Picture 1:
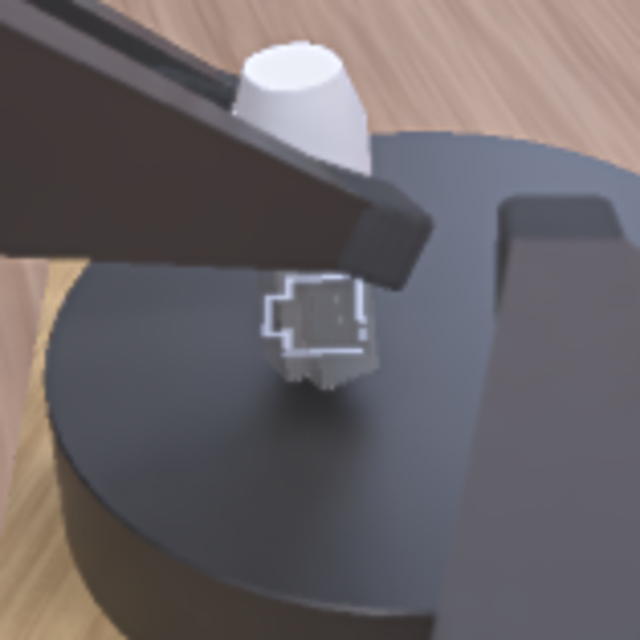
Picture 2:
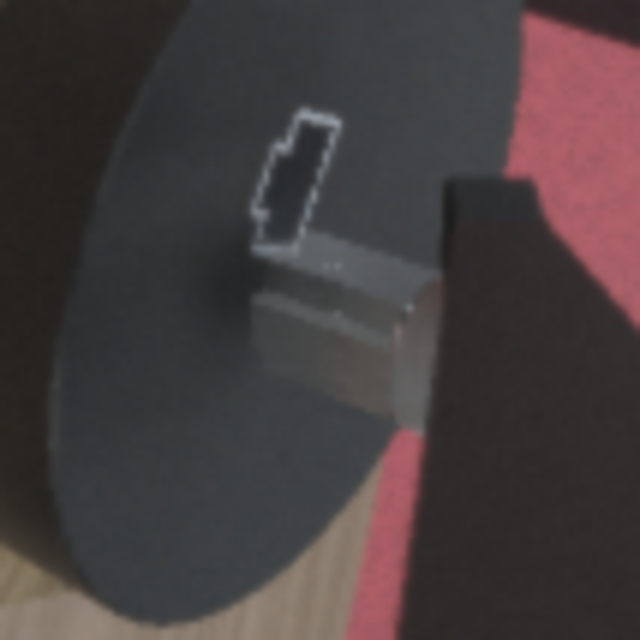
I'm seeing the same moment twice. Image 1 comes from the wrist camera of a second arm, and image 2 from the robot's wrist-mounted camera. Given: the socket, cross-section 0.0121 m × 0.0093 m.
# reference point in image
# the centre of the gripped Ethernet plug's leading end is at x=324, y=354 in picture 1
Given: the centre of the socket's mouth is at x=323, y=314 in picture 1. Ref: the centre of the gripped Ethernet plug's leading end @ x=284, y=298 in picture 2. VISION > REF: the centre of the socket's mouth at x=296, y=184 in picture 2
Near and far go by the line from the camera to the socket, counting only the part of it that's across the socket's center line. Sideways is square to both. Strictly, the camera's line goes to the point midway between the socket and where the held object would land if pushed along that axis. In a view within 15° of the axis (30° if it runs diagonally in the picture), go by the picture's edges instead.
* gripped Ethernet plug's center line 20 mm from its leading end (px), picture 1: x=305, y=187
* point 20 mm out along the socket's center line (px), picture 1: x=316, y=160
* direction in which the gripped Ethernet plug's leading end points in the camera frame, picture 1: [0.10, 0.88, 0.47]
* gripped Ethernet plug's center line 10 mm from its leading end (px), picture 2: x=376, y=331
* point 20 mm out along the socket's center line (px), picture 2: x=484, y=260
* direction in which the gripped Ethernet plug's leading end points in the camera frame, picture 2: [-0.82, -0.18, 0.55]
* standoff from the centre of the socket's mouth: 3 mm
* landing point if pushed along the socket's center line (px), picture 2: x=261, y=287
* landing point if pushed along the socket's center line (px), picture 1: x=325, y=374
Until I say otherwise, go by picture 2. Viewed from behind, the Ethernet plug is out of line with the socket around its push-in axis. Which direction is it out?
Counterclockwise
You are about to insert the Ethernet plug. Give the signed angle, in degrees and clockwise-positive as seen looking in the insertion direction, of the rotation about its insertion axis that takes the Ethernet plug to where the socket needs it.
+27°
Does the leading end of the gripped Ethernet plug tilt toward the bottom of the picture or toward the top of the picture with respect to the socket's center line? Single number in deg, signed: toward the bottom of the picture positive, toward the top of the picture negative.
4
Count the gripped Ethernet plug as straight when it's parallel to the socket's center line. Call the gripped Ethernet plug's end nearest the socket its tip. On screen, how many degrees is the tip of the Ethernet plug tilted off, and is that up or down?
4°, down
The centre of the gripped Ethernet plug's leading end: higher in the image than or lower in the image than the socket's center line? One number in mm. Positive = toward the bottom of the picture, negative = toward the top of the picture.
10
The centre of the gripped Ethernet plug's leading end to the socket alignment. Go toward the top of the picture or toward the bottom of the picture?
up
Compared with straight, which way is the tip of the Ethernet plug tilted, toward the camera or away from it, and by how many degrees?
Away from the camera, 4°
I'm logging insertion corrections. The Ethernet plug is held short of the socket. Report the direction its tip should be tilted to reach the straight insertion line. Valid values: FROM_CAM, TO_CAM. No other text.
TO_CAM
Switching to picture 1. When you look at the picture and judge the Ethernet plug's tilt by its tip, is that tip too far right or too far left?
The tip is too far right.
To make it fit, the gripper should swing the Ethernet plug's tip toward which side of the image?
Left
